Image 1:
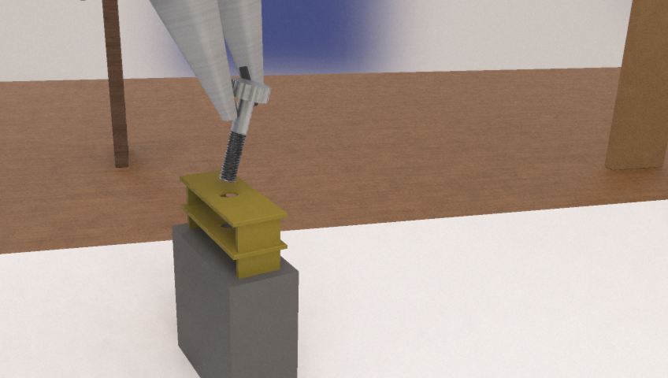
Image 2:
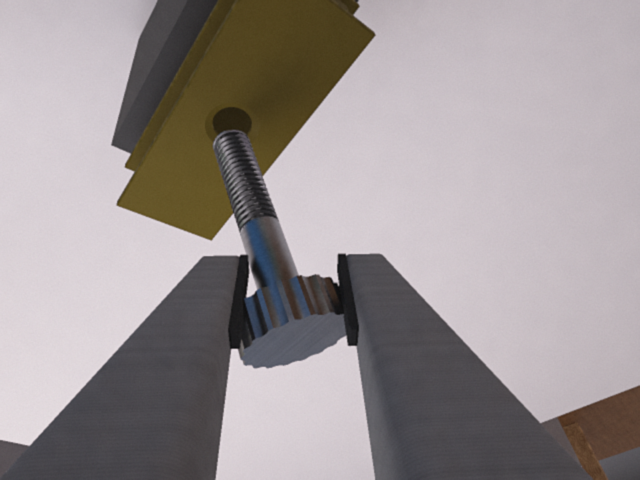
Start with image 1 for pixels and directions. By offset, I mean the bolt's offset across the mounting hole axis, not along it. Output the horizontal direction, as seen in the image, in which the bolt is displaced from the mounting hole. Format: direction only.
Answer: left
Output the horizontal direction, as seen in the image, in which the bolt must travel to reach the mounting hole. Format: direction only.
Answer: right
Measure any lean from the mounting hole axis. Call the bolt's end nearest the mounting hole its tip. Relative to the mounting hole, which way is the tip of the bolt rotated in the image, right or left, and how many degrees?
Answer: Left, 14 degrees
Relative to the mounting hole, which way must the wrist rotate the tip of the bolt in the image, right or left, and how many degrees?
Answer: Right, 14 degrees
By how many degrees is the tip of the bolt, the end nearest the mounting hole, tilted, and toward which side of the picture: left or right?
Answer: 14° to the left
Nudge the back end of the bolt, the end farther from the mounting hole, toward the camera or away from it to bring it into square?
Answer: Toward the camera
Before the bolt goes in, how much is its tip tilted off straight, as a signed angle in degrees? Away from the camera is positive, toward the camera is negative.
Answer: -4°
